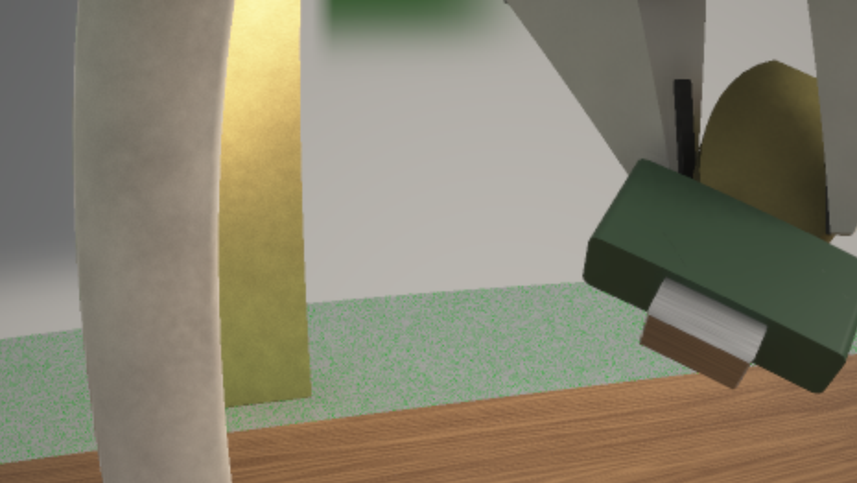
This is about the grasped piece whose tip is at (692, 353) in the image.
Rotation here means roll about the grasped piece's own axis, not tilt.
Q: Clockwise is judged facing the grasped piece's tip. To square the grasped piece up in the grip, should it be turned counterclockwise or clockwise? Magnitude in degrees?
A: counterclockwise, 27°

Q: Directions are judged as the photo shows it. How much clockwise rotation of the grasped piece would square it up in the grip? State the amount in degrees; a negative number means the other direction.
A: -27
